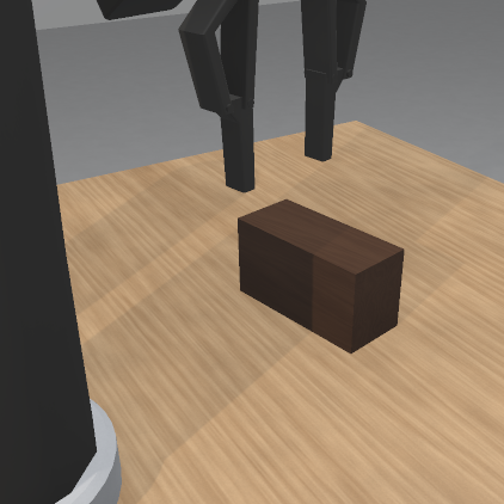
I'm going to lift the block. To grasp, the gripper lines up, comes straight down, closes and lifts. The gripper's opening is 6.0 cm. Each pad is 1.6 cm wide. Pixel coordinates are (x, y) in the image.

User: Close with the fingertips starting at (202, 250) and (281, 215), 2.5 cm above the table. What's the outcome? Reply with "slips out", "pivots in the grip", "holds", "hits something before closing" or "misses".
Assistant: misses
